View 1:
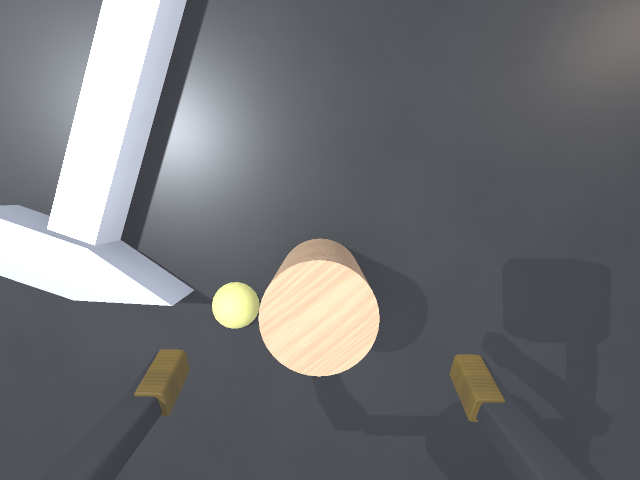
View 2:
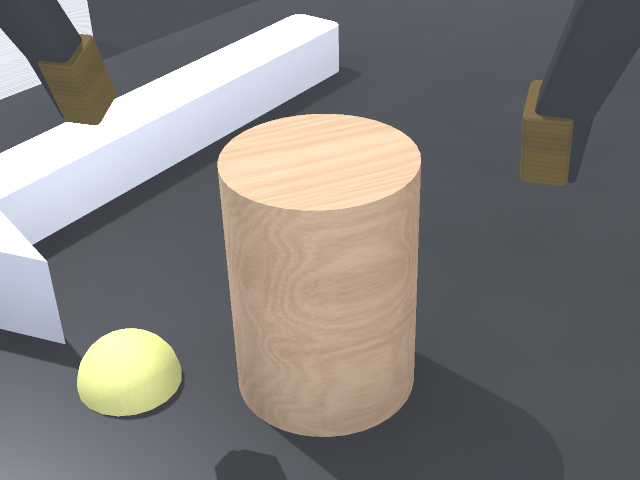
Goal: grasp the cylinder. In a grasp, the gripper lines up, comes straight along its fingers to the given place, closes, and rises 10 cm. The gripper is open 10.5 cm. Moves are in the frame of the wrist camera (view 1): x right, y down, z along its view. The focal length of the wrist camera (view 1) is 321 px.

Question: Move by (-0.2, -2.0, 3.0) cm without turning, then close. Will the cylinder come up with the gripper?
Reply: Yes
